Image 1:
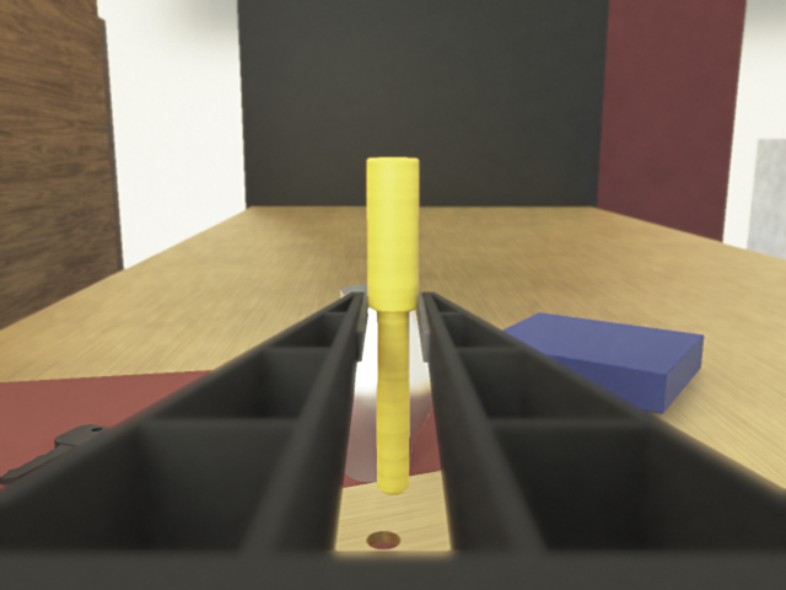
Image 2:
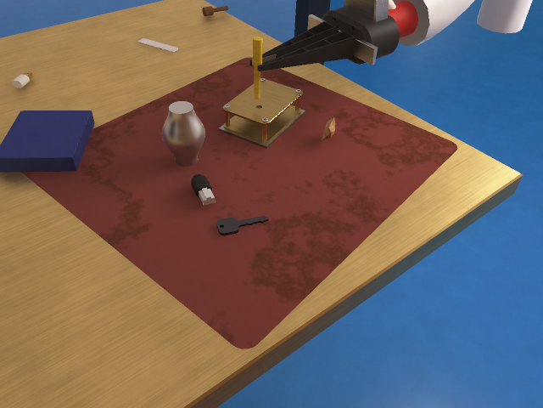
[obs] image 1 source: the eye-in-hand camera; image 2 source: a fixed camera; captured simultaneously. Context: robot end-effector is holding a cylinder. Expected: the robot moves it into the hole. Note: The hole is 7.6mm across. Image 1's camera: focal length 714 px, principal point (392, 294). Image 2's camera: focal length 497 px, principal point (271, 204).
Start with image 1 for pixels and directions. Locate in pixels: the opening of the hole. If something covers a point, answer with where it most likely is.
(383, 540)

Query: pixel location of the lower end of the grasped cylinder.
(392, 490)

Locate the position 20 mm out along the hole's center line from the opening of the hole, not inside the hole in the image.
(383, 453)

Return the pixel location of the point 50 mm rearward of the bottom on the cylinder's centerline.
(392, 261)

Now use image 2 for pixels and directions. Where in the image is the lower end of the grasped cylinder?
(256, 98)

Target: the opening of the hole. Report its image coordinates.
(259, 106)

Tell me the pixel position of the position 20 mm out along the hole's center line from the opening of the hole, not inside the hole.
(259, 91)

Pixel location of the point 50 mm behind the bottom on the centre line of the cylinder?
(257, 56)

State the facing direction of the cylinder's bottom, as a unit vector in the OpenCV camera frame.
[-0.03, 0.74, 0.67]

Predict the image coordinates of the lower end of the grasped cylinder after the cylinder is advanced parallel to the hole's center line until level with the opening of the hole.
(256, 106)

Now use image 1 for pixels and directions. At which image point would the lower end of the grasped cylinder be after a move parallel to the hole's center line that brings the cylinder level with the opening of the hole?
(392, 536)

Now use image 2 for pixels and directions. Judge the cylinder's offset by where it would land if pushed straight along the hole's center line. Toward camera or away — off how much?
1 mm away from the camera.

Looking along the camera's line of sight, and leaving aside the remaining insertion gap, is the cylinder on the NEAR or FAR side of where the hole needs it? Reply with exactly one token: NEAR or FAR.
FAR
